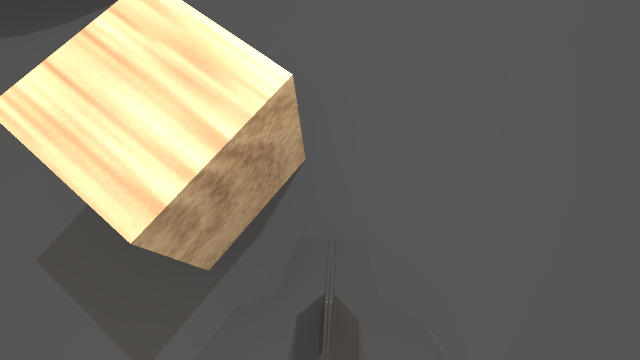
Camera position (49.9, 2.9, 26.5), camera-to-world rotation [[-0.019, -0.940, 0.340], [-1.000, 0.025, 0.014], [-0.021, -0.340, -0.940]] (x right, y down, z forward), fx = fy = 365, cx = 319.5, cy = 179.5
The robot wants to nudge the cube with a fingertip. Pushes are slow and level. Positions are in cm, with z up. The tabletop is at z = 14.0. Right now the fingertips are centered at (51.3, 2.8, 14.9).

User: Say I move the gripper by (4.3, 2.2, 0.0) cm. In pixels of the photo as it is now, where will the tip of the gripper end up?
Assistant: (263, 141)

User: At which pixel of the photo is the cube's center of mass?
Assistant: (181, 139)

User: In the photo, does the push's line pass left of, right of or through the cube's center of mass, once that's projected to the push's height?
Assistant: Right of it

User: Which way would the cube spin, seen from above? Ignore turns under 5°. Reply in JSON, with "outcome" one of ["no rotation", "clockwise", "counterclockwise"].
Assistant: {"outcome": "counterclockwise"}

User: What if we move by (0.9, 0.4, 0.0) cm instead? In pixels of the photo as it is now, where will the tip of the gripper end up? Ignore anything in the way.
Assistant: (316, 236)

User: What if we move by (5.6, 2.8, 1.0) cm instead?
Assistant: (243, 93)
